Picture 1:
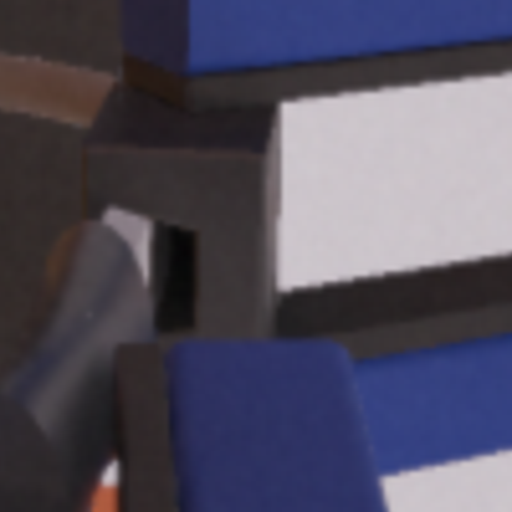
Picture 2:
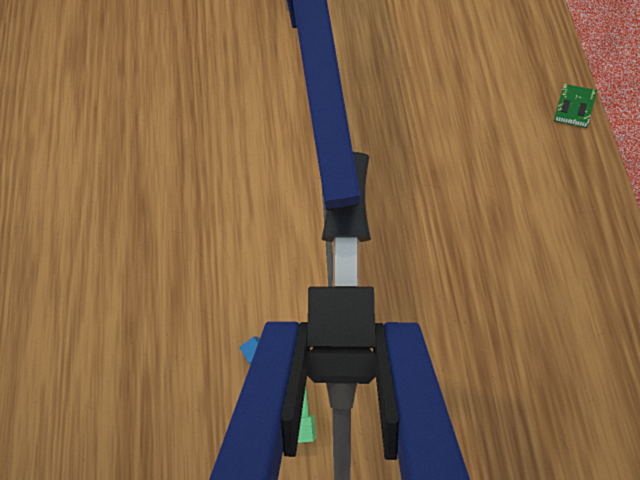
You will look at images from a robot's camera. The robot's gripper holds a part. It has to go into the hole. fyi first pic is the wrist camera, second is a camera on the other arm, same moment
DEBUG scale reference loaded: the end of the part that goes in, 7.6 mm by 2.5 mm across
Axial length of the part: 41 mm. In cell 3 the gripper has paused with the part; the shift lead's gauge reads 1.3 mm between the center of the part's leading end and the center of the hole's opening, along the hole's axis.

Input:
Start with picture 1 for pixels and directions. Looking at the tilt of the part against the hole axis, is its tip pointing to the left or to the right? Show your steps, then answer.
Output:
Tip at (130, 264)
30 mm back along its center line: (40, 451)
If it were straight, that would be at (62, 456)
The difference has a component of 22.5 px to the left
At about 20.24 px/mm, that's 22.5 / 20.24 = 1.1 mm
Its back end leans asin(1.1 / 30) = 2° that way, so its tip points to the right
Final answer: right

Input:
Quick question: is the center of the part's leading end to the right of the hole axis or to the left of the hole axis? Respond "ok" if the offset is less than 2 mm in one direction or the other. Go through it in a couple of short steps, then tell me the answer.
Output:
Tip at (130, 264), hole at (171, 280)
Gap along the axis ≈ 1.3 mm
Pushed straight in, it lands at (132, 258)
Its miss has a component of 44.3 px to the left
Scale that way ≈ 15.87 px/mm
Offset = 44.3 / 15.87 = 2.8 mm
Final answer: left
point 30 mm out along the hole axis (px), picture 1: (115, 474)
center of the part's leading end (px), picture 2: (346, 287)
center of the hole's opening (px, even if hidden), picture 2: (341, 290)
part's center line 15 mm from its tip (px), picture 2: (346, 236)
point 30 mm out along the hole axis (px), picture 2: (341, 188)
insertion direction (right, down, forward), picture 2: [-0.01, 0.96, -0.28]
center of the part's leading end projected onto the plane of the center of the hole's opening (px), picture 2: (346, 291)
